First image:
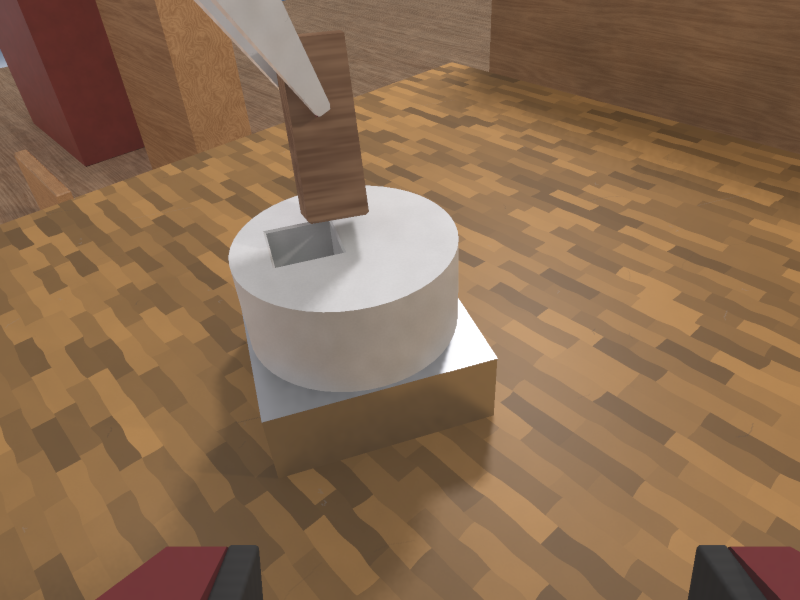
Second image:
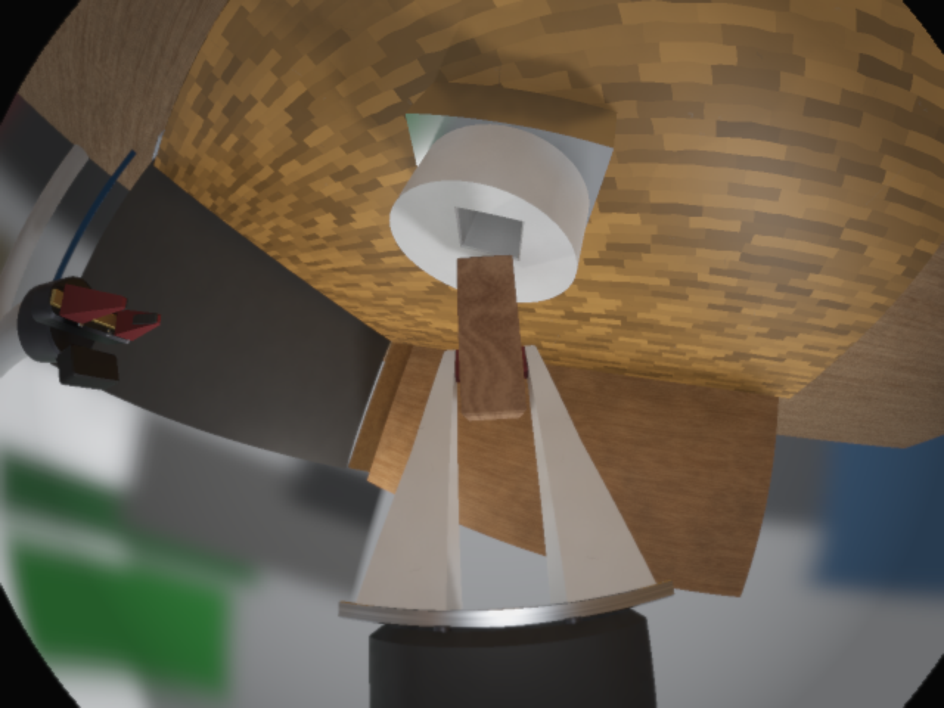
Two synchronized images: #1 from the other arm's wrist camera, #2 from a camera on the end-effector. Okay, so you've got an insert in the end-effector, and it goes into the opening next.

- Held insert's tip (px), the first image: (334, 215)
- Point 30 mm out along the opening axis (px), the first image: (292, 181)
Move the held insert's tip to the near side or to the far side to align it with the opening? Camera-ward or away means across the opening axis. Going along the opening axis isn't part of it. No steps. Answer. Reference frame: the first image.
Near side
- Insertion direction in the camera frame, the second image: [0.29, -0.91, 0.29]
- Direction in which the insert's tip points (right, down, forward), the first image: [0.12, 0.94, 0.31]
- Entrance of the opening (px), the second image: (489, 235)
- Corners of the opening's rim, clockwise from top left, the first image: (265, 231), (328, 218), (343, 251), (275, 266)
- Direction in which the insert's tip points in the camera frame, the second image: [-0.06, -0.96, 0.27]
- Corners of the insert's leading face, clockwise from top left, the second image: (459, 257), (509, 254), (507, 278), (463, 281)
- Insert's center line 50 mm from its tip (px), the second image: (490, 364)
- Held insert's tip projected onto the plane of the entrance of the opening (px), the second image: (490, 253)
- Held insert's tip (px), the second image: (485, 268)
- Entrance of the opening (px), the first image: (303, 241)
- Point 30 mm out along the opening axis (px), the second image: (469, 286)
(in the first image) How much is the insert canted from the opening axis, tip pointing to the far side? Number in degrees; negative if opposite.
-20
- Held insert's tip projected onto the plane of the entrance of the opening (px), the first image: (336, 233)
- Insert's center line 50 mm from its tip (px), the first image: (315, 98)
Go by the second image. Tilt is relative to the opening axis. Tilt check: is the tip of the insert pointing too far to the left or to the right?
left
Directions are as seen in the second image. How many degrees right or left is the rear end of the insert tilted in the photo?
20° right.
